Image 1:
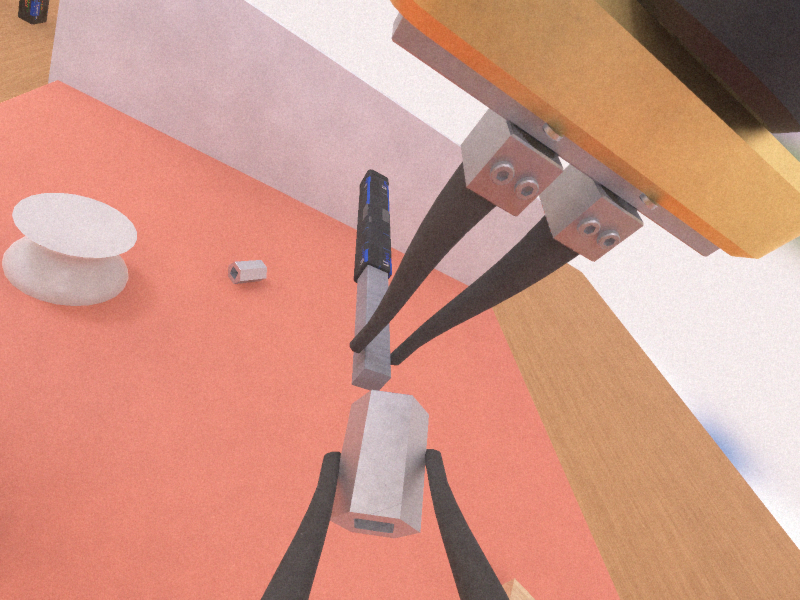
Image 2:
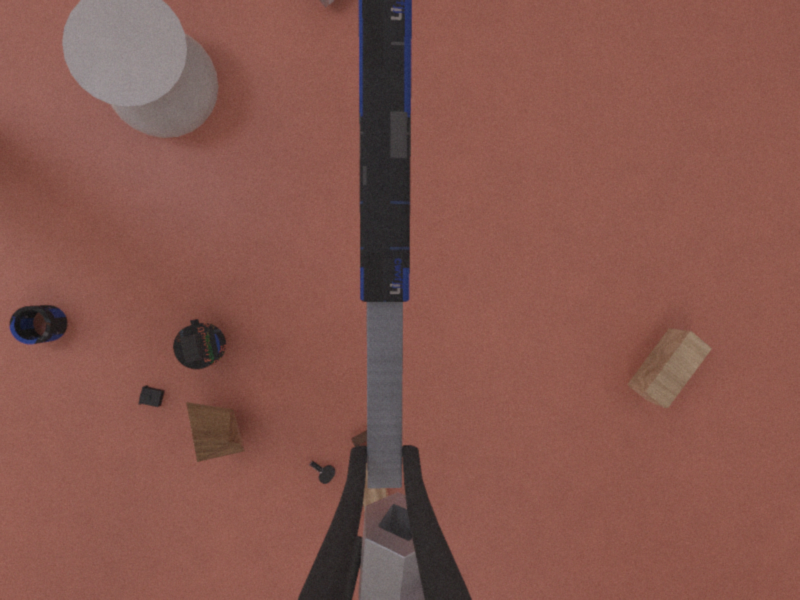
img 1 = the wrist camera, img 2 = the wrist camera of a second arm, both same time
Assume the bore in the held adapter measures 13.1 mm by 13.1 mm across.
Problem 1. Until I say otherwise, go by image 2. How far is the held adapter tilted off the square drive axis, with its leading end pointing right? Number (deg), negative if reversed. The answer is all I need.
5
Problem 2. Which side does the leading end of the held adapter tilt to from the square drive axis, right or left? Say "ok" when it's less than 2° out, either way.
Right
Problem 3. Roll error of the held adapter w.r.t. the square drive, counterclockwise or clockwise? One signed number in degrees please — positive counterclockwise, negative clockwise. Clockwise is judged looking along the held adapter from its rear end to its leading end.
27
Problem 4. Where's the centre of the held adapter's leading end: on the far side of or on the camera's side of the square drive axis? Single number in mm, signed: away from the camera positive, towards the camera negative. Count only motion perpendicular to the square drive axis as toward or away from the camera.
-4.7
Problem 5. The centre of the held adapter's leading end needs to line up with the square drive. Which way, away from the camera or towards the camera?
Away
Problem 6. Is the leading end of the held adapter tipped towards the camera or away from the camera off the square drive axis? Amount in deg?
Towards, 9°
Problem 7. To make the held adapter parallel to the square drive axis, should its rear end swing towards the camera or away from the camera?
Towards
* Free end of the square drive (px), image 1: (371, 380)
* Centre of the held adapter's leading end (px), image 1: (390, 408)
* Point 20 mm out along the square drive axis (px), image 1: (370, 423)
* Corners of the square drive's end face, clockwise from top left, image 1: (364, 368), (391, 377), (377, 392), (350, 384)
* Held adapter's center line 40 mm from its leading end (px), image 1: (374, 519)
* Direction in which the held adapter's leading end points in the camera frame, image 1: [0.11, -0.74, 0.66]
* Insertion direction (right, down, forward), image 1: [-0.04, -0.68, 0.74]
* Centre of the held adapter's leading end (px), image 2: (401, 521)
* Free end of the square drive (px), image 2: (384, 478)
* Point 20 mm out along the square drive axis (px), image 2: (384, 527)
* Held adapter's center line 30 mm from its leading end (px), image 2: (394, 583)
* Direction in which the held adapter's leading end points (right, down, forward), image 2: [0.09, -0.96, -0.27]
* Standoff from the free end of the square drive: 14.3 mm
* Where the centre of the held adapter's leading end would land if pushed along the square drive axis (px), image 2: (401, 485)
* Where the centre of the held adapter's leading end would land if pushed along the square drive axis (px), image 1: (389, 378)
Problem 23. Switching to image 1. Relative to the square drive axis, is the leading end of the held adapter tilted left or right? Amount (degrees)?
Right, 9°
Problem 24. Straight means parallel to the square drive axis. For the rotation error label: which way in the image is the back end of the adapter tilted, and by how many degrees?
Left, 9°
